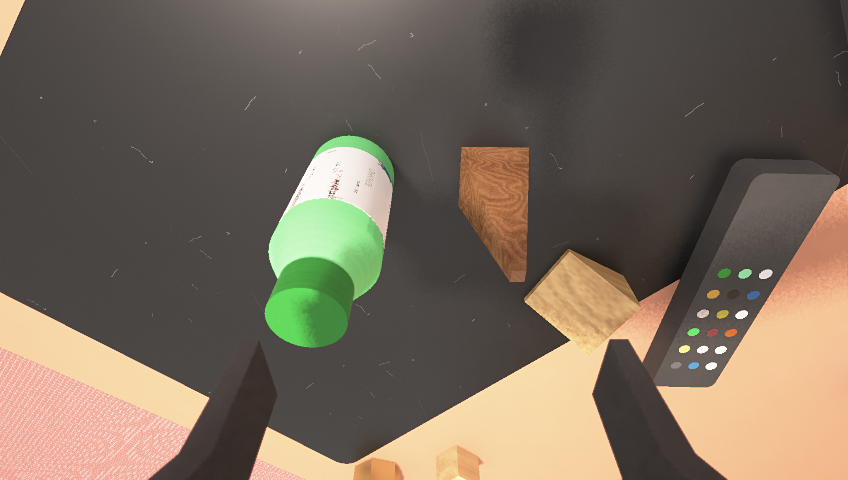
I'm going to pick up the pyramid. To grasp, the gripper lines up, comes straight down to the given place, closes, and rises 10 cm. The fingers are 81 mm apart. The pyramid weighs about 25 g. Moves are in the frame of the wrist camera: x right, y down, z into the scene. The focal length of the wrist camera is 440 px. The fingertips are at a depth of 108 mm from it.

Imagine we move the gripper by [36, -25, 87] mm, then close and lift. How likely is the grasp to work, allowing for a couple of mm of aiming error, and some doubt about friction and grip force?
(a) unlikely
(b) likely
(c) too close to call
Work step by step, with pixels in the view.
Open fingertips: [418, 255] and [602, 253]
Their height above the table: 60 mm
Way in: clear.
The fingers overlap it by 25 mm from their tips.
Width at the pads: 13 mm
Once gripped, the pads press on it about 10° from head-on.
Weight: about 25 g
Center of mass: [498, 200], 3 mm horizontally from the middle of where it's gripped
The pads can hold that.
Answer: b

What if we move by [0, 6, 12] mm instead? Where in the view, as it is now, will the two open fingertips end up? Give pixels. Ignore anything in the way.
[284, 378] and [582, 377]
